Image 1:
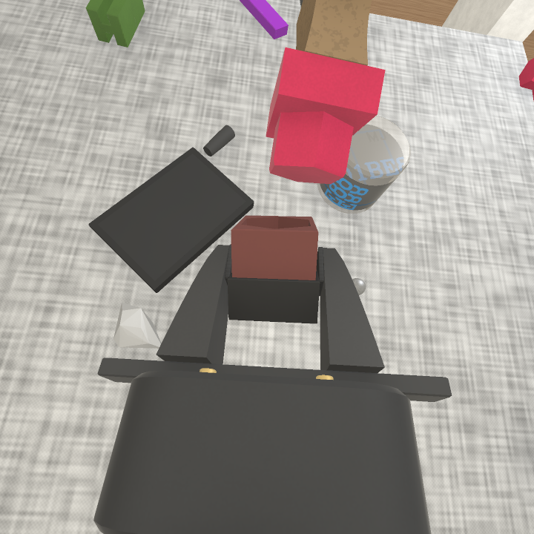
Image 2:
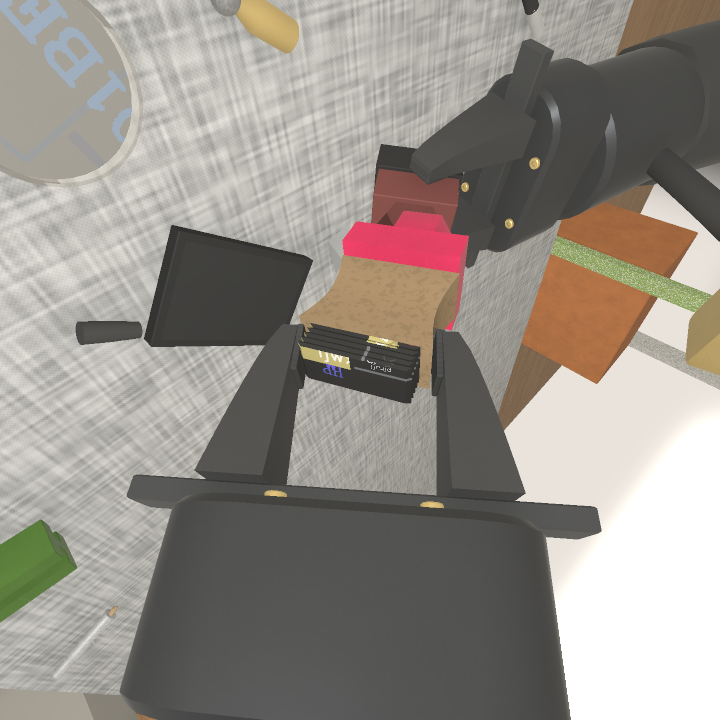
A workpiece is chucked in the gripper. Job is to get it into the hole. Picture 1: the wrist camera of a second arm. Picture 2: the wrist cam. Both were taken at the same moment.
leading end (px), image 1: (304, 175)
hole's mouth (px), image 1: (276, 222)
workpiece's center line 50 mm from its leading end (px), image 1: (327, 36)
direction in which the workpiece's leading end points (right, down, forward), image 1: [-0.15, 0.98, 0.09]
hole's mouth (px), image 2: (409, 230)
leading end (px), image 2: (422, 241)
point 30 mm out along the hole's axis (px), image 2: (403, 278)
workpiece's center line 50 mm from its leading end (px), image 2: (381, 320)
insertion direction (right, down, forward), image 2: [0.16, -0.83, 0.54]
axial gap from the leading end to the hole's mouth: 18.8 mm
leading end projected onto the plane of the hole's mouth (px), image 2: (425, 212)
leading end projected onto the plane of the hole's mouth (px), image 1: (302, 224)

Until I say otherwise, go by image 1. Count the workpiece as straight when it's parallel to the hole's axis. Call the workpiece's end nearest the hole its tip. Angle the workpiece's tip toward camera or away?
away

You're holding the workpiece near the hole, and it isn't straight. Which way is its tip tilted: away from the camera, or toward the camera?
toward

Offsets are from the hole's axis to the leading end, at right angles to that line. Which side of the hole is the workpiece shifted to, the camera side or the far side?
The camera side, 5.4 mm.

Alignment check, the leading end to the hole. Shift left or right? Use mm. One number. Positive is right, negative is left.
-10.5

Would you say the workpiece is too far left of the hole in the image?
No

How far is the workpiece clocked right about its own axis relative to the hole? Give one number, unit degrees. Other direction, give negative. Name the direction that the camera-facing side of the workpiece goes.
9

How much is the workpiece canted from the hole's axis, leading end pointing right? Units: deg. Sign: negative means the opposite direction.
-7

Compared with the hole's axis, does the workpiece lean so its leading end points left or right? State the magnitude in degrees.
left, 7°

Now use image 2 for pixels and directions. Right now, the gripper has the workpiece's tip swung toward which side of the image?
Right

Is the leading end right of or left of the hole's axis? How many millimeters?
right, 5.9 mm

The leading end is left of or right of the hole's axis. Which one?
right
